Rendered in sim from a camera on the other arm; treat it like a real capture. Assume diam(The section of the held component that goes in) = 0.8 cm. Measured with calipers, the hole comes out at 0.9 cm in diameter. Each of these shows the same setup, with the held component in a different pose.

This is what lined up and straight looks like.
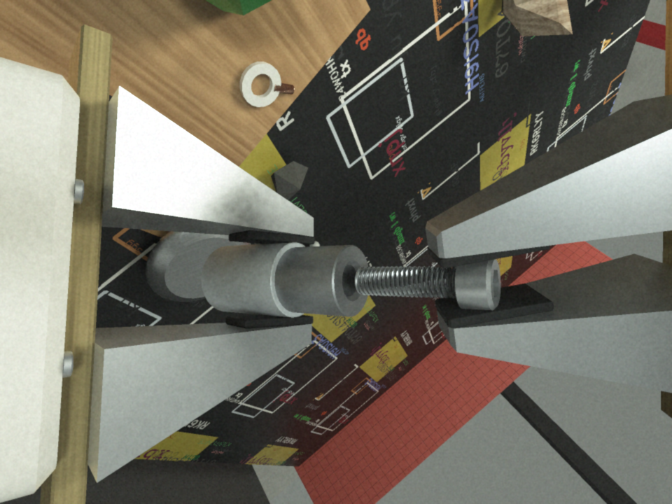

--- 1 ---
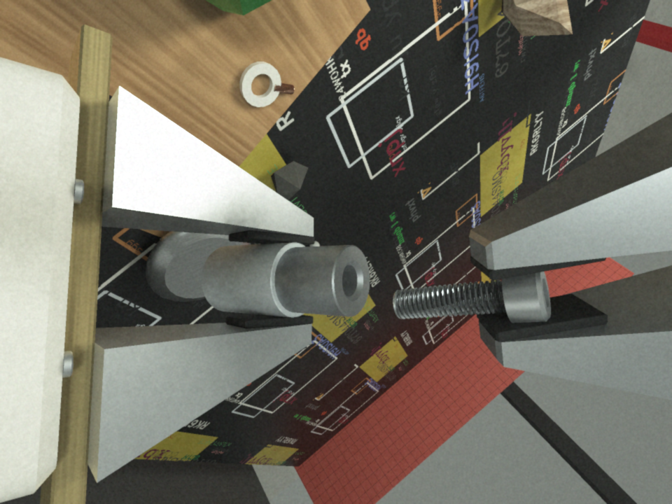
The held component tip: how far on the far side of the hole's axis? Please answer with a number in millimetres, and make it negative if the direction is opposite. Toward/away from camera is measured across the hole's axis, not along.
+3.0

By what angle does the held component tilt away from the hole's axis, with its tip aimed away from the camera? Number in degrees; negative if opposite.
+2

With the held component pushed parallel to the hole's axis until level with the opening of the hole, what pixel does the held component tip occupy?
(357, 302)

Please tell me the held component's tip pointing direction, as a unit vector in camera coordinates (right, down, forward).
[-0.81, 0.15, 0.56]

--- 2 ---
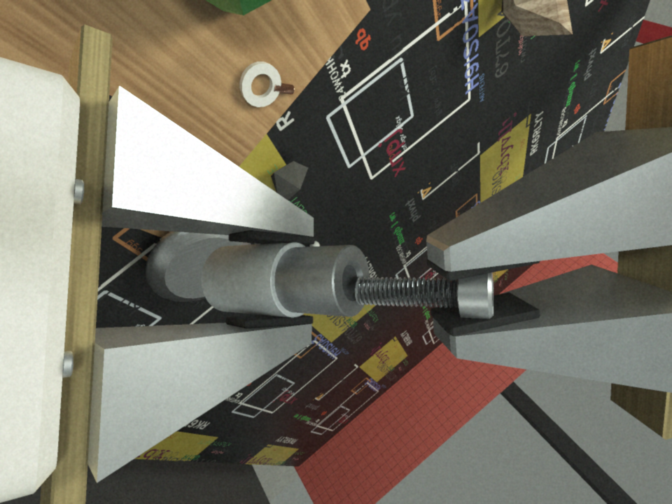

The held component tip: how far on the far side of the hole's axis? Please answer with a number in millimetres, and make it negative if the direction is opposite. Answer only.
+2.3

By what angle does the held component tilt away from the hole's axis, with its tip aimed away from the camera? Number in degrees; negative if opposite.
-9

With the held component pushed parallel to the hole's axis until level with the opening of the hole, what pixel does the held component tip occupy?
(357, 290)

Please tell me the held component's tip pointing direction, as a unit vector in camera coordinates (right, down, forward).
[-0.91, 0.02, 0.41]

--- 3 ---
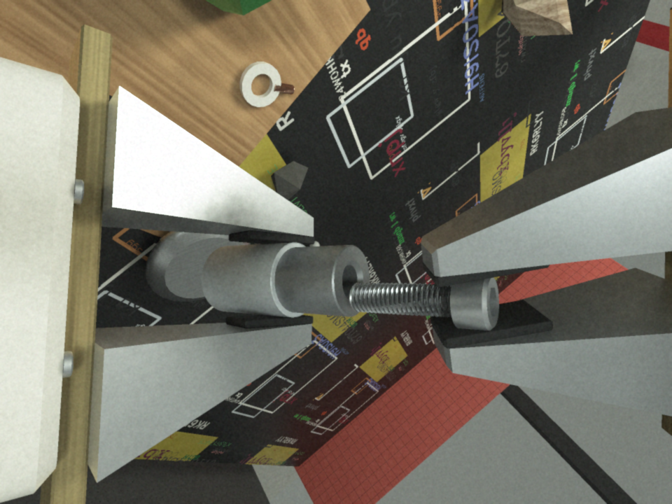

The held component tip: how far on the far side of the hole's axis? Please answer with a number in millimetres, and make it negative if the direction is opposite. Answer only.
-2.7

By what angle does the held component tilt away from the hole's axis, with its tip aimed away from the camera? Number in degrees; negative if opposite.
+2

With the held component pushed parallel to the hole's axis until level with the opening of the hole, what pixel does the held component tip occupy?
(347, 296)

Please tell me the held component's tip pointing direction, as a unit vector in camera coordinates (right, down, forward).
[-0.82, 0.04, 0.58]

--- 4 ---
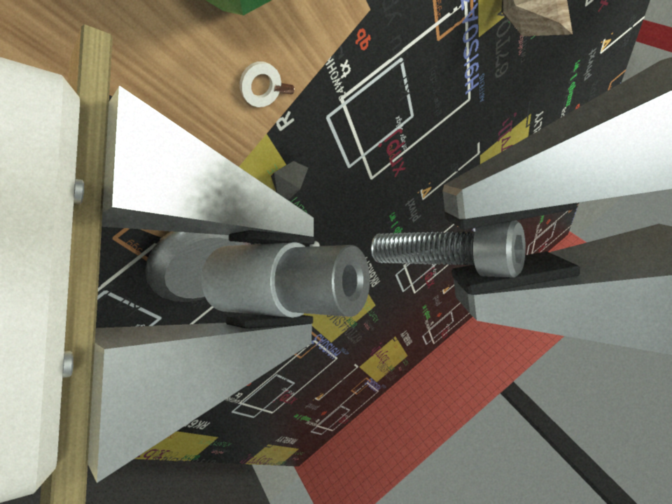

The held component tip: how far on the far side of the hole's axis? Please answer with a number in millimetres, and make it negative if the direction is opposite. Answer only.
-0.5

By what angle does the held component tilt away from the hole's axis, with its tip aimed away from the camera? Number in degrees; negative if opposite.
+6

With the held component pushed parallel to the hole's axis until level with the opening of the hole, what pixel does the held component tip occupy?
(351, 249)

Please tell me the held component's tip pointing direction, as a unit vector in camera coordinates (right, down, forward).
[-0.77, -0.01, 0.64]

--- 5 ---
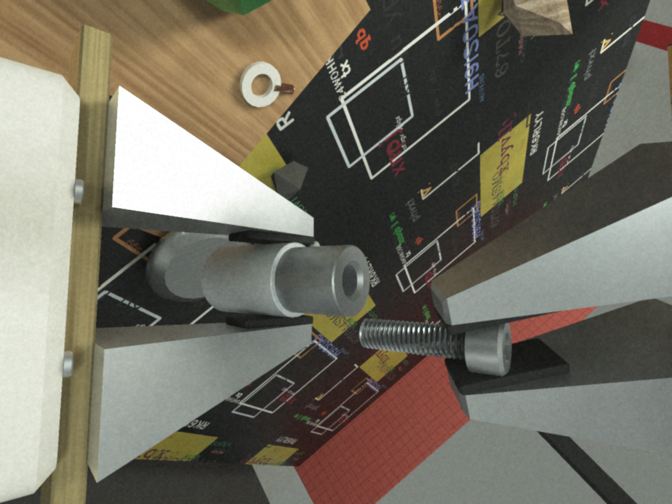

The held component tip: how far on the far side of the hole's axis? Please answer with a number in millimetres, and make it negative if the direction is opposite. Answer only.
-0.6

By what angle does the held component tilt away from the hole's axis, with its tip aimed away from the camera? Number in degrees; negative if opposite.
0

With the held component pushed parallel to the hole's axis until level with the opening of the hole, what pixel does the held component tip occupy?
(349, 331)

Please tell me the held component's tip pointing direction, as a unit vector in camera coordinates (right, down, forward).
[-0.83, 0.03, 0.55]

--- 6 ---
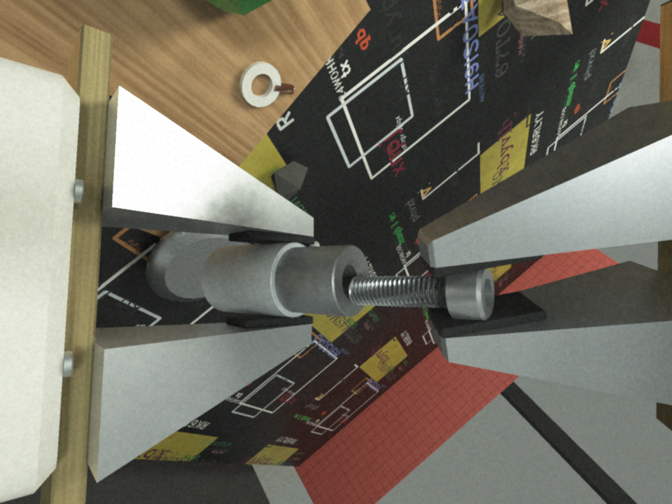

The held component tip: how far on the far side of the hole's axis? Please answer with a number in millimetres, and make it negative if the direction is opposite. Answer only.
-0.9

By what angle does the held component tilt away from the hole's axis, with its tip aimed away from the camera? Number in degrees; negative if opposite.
+3

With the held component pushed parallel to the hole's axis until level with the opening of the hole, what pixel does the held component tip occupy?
(351, 290)

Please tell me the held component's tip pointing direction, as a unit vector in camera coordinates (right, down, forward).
[-0.81, 0.05, 0.59]

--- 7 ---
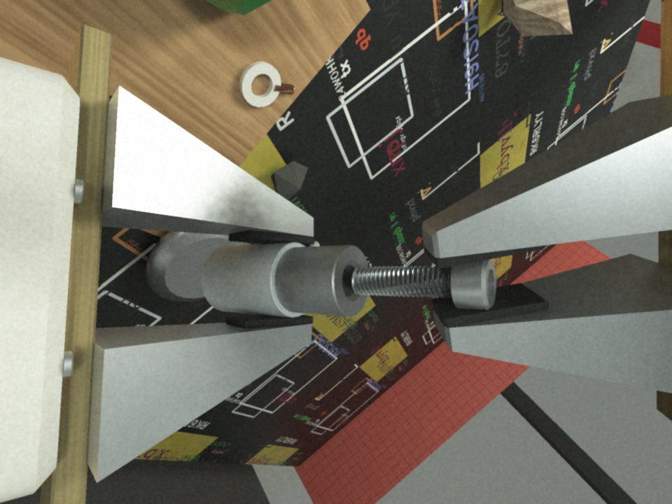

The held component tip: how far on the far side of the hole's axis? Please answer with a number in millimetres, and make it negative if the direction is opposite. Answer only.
-0.1

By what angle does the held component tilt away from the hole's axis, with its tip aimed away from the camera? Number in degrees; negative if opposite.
0

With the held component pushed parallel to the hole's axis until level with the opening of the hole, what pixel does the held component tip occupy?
(353, 280)

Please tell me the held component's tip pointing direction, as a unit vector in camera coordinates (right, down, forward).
[-0.83, 0.03, 0.55]
